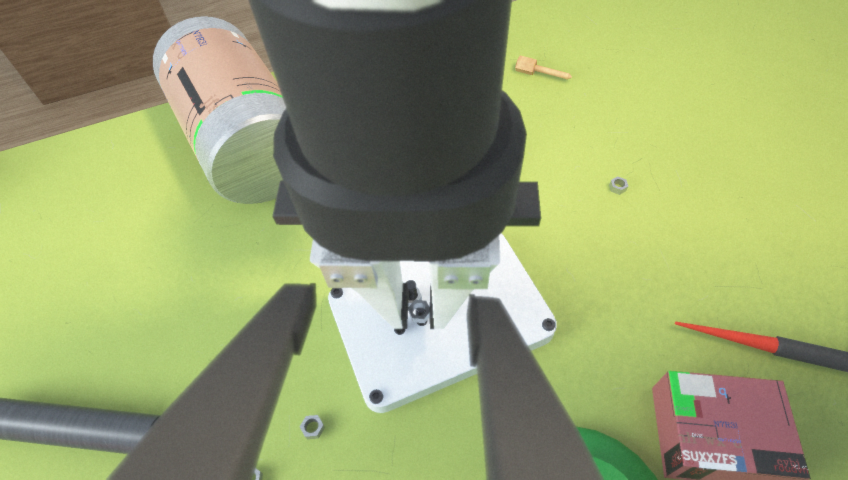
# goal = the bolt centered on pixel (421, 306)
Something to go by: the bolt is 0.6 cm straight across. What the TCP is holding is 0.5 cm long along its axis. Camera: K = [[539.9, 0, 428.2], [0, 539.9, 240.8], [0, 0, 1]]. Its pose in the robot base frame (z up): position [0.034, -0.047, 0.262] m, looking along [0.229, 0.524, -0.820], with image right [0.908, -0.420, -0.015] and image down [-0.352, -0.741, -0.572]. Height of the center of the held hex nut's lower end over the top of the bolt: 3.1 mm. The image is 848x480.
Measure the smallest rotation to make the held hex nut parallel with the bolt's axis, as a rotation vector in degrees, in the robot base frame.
[-3, 2, 0]
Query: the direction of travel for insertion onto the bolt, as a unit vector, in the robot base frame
[0.00, 0.00, -1.00]
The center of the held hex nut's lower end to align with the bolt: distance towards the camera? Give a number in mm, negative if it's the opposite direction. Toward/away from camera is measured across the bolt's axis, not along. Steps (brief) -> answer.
Bottom at (419, 313), bolt at (421, 306)
Gap along the axis ≈ 3.1 mm
Pushed straight on, it lands at (420, 316)
Its miss has a component of 9.9 px nearer to the camera
Scale that way ≈ 1.83 px/mm
Offset = 9.9 / 1.83 = 5.4 mm
Final answer: -5.4
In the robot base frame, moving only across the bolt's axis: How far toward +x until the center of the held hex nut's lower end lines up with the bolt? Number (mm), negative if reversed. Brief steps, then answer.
Move to the right ≈ 0.8 mm, along [0.93, -0.36, 0.00]
Move further from the camera ≈ 5.4 mm, along [0.36, 0.93, 0.00]
x: 0.8 × 0.93 + 5.4 × 0.36 = 2.7 mm
Final answer: 2.7
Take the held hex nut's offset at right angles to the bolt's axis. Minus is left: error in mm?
-0.8 mm
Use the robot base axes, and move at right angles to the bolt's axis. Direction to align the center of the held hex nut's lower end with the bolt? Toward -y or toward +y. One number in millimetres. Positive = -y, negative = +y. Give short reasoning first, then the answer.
Move to the right ≈ 0.8 mm, along [0.93, -0.36, 0.00]
Move further from the camera ≈ 5.4 mm, along [0.36, 0.93, 0.00]
y: 0.8 × -0.36 + 5.4 × 0.93 = 4.7 mm
Final answer: -4.7
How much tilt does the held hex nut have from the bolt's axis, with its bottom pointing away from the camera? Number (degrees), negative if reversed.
3
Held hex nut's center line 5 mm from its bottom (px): (419, 309)
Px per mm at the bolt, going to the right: 2.0
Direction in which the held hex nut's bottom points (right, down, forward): [0.03, 0.52, 0.85]
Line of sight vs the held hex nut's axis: 24 deg
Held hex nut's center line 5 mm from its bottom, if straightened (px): (419, 308)
